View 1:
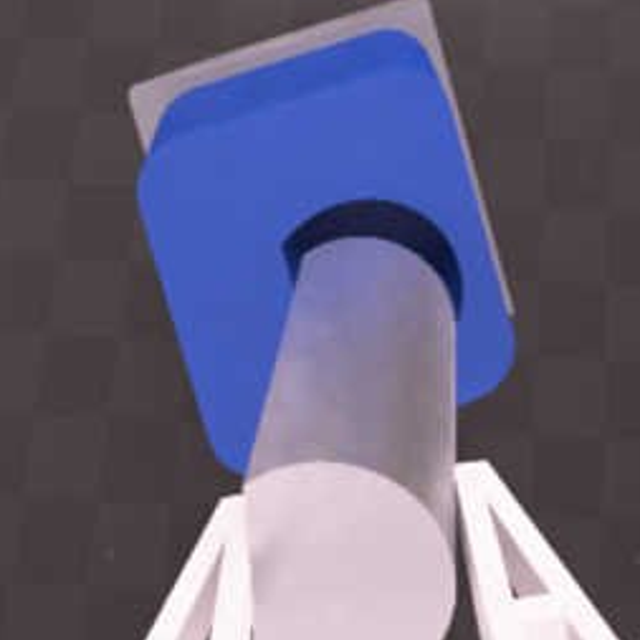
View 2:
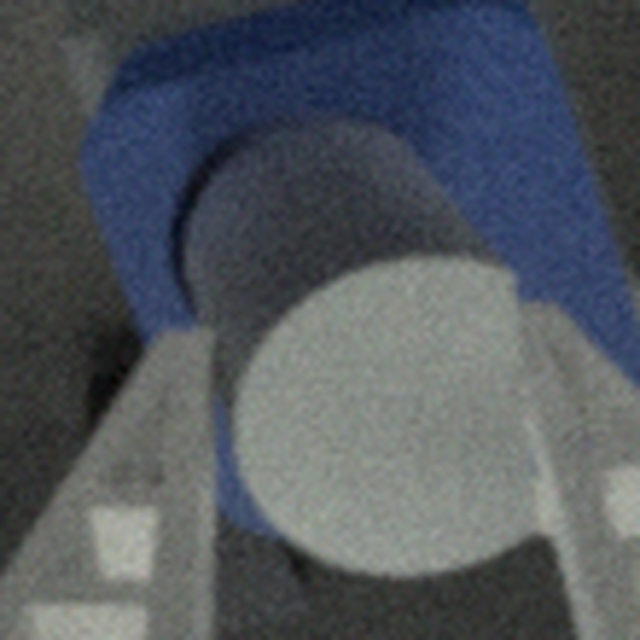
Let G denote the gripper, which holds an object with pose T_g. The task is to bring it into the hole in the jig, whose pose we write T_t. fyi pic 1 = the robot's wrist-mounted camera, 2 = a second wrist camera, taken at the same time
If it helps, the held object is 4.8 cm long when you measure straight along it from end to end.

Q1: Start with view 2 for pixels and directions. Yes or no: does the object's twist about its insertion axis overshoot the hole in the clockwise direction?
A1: Yes

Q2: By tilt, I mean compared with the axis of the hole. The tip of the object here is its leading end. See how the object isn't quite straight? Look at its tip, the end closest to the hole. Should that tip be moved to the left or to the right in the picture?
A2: Right

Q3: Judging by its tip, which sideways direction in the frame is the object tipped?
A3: Left

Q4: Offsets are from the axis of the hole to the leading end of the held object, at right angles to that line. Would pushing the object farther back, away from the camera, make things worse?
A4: No

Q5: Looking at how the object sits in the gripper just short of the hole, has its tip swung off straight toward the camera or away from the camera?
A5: Its tip has swung 4° away from the camera.

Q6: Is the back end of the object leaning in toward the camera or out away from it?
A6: toward

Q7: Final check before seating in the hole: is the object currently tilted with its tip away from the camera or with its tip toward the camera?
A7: It is tilted with its tip 4° away from the camera.
